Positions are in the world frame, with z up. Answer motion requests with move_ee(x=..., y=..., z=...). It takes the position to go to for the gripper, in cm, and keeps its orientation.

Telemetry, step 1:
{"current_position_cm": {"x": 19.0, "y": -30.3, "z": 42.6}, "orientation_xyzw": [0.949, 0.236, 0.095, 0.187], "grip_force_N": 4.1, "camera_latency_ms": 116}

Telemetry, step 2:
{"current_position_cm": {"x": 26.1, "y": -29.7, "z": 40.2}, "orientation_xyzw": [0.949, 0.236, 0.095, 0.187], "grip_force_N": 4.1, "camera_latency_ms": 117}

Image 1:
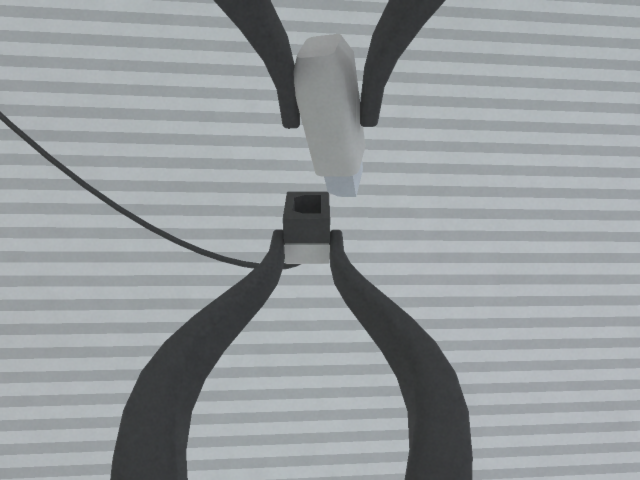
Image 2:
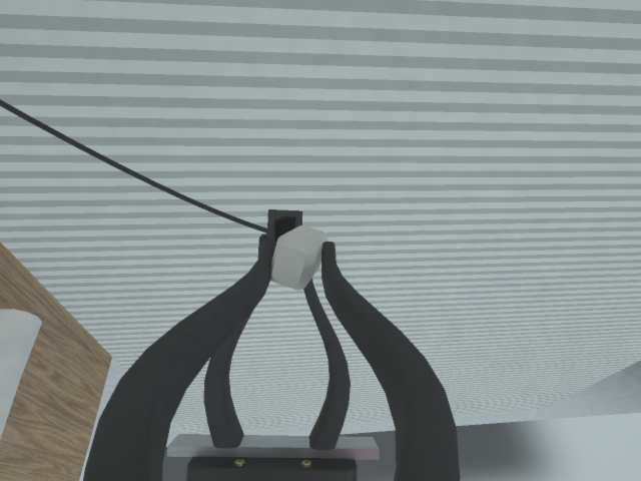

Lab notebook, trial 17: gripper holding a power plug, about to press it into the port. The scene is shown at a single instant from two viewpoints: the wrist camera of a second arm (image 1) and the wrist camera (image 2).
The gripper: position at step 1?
{"x": 19.0, "y": -30.3, "z": 42.6}
